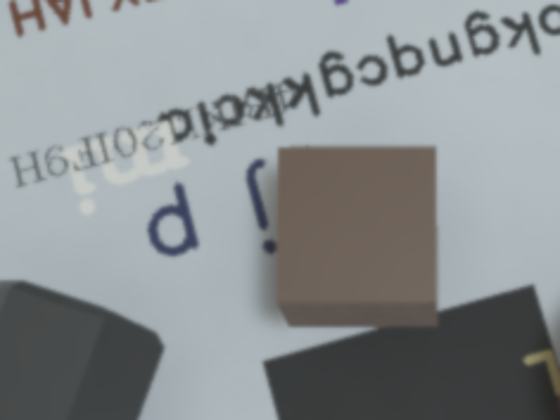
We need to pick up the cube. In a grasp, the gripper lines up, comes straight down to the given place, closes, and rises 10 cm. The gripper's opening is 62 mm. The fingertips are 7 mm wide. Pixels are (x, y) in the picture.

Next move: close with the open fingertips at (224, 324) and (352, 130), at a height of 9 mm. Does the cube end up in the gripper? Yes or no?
No
